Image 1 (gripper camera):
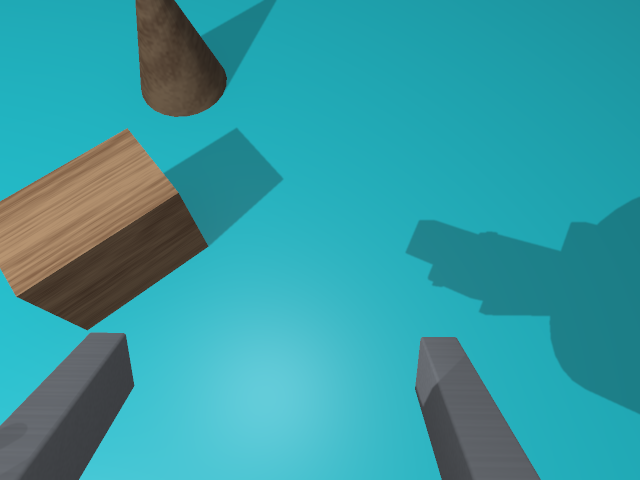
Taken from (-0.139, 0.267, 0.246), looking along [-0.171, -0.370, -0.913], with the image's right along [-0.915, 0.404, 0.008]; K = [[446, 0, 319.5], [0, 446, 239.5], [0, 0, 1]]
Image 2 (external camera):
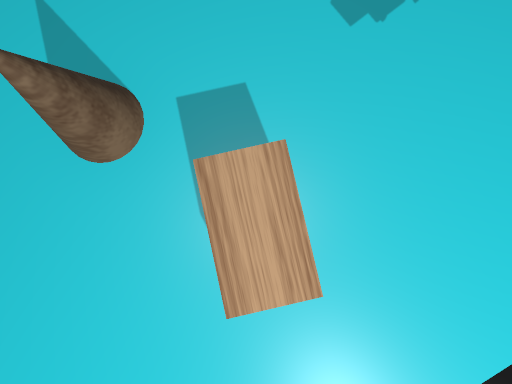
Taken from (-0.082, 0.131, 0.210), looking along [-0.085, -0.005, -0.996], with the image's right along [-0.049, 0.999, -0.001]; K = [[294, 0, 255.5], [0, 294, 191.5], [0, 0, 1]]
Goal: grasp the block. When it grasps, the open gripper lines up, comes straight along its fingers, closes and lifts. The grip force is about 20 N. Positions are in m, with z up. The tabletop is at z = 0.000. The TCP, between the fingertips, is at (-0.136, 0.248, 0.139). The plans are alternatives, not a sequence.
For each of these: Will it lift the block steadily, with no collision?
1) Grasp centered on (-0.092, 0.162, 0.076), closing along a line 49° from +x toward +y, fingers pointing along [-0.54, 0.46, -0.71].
No
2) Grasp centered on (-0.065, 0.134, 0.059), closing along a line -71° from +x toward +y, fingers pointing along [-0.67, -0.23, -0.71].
Yes
